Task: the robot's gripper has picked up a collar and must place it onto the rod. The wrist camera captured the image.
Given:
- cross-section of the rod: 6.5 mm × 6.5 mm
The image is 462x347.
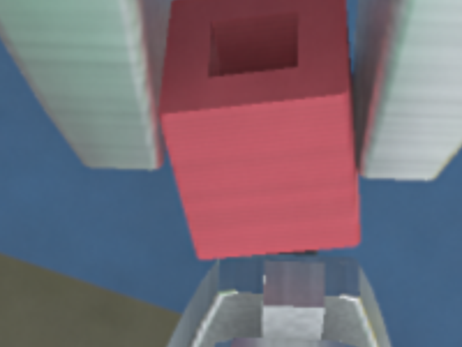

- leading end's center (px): (279,196)
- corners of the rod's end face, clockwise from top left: (264,260), (324,262), (324,308), (263,305)
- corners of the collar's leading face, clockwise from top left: (205,150), (356,135), (360,247), (197,262)
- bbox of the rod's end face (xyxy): [263, 260, 324, 308]
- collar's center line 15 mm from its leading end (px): (256,60)
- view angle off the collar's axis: 48°
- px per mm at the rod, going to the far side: 7.0

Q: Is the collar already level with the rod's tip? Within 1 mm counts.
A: no
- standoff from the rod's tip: 12 mm
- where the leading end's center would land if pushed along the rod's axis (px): (273,284)

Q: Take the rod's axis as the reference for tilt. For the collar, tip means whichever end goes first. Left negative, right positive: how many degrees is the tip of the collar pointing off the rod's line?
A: 10°

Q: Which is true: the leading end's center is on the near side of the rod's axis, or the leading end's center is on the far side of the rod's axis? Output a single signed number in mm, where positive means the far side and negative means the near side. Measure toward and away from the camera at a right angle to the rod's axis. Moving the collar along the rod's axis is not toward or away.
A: 0

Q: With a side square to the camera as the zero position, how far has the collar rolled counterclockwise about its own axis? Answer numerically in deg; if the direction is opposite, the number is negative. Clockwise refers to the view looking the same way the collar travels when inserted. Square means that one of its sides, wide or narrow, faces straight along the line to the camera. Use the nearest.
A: -7

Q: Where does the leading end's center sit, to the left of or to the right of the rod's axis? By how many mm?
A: left, 2 mm

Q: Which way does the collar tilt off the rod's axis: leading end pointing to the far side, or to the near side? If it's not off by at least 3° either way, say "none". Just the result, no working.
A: none
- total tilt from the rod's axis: 10°
